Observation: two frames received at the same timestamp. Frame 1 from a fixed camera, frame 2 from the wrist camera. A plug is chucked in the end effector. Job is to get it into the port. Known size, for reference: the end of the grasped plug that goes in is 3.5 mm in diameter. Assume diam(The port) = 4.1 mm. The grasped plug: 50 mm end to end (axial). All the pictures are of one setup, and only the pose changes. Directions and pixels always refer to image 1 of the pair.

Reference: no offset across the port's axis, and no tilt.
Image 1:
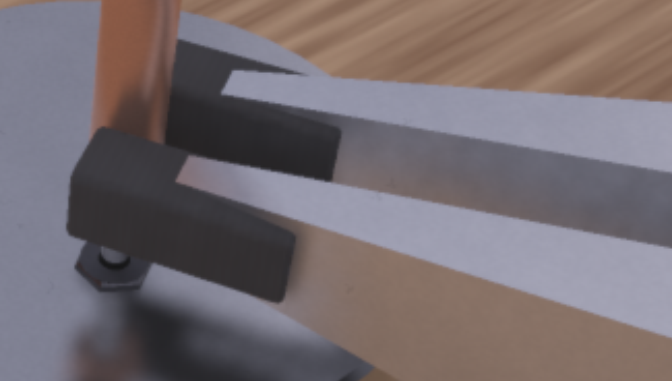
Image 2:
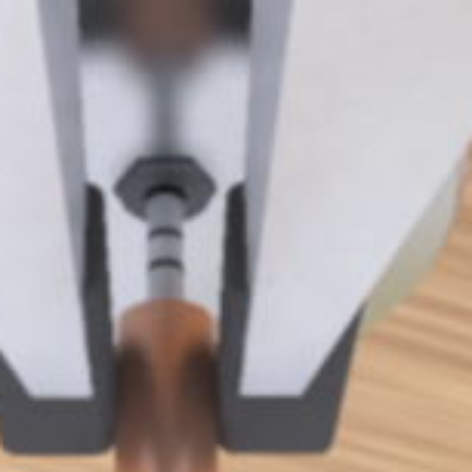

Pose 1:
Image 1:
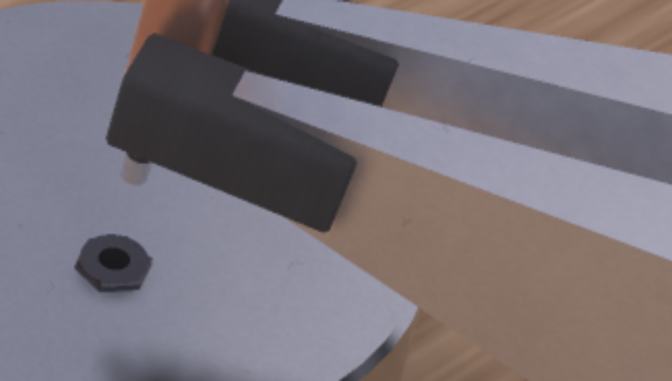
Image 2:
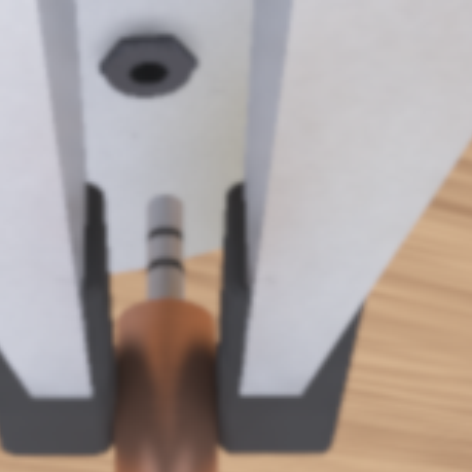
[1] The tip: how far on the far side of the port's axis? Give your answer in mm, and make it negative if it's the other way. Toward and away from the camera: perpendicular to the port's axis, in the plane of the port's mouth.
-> -1.2

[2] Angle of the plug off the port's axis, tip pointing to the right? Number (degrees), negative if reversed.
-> -8

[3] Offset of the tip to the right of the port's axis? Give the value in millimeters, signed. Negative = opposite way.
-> 1.3

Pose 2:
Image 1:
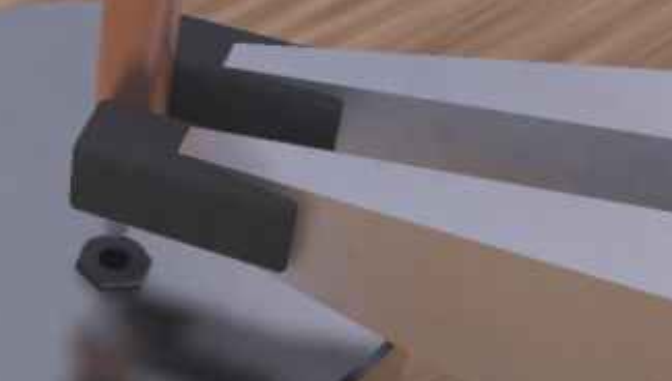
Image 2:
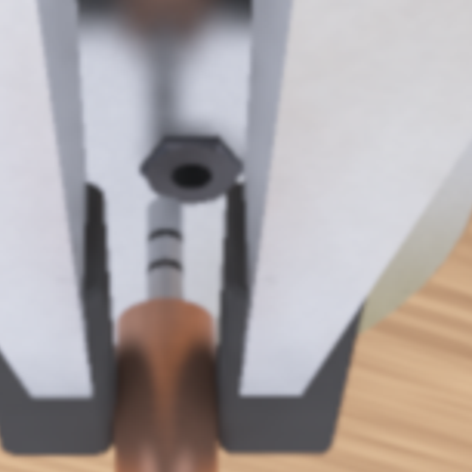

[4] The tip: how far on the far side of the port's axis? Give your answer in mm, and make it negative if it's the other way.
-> 2.8

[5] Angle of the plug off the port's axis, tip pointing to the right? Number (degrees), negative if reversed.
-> -1

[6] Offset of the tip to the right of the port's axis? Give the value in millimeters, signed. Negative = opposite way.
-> -0.3

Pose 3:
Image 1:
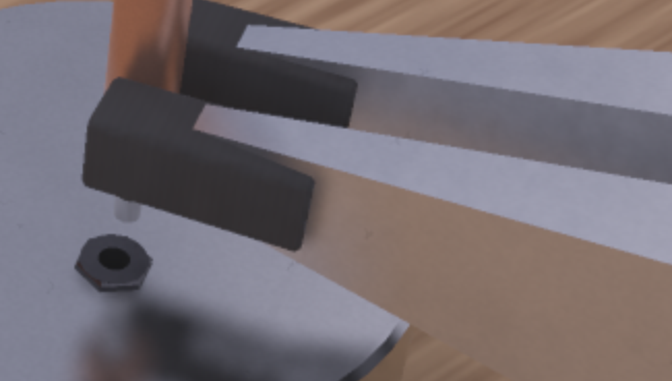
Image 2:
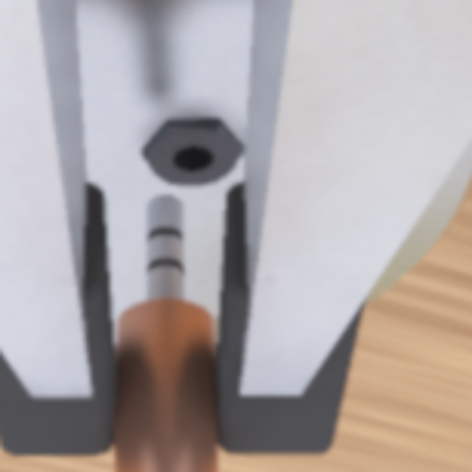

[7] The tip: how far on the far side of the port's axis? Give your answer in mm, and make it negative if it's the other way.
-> 2.8

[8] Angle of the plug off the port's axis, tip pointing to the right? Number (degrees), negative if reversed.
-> -1

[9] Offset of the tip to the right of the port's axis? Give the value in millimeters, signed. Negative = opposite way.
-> 1.0

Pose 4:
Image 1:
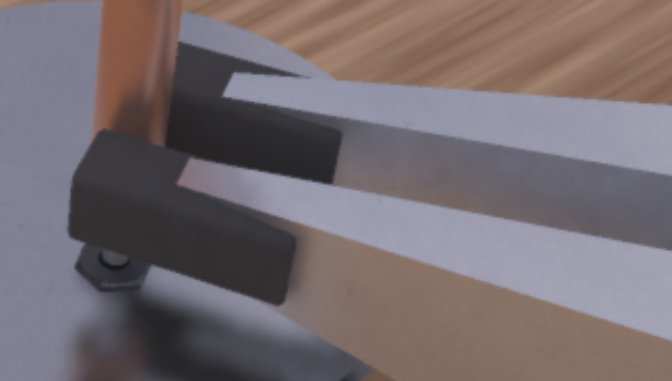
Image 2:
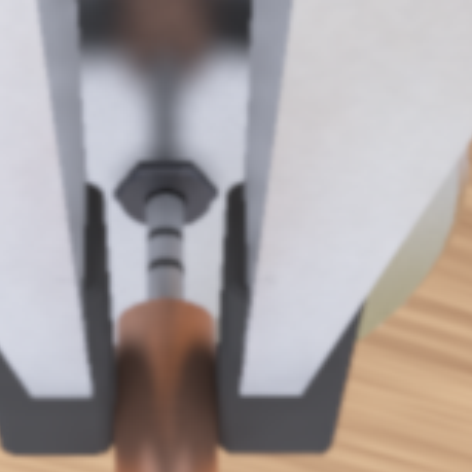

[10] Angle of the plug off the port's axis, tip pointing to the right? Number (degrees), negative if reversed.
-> 0

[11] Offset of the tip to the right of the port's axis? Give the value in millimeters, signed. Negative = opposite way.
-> 0.2

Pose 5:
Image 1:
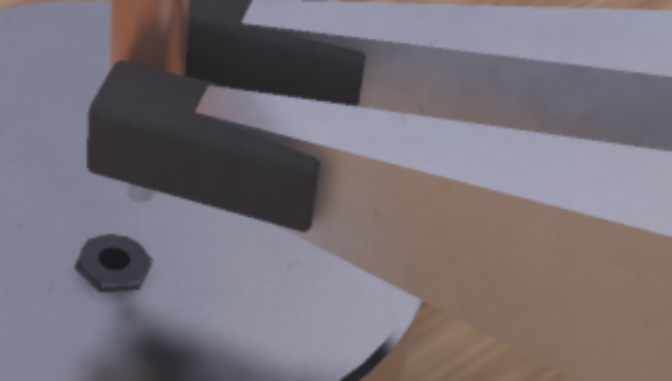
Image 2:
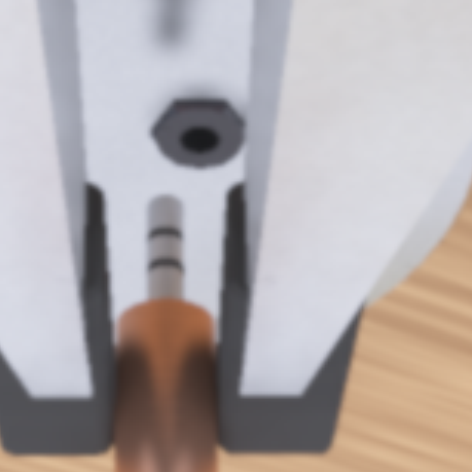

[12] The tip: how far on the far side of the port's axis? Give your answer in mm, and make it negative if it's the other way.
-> 2.7

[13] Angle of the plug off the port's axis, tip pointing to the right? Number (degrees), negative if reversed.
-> 3

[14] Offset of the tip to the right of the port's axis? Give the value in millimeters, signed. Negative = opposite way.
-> 2.5
